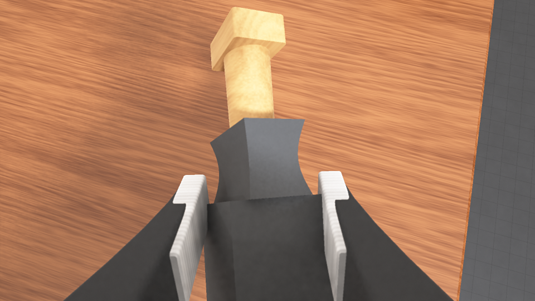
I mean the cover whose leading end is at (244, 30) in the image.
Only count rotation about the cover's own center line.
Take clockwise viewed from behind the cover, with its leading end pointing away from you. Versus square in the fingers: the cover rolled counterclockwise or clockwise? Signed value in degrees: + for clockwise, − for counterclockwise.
26
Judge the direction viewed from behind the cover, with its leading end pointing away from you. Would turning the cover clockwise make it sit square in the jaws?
No
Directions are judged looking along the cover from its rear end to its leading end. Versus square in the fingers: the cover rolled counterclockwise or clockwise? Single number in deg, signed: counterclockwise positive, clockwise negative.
-26
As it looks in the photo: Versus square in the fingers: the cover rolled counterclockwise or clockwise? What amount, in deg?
Clockwise, 26°
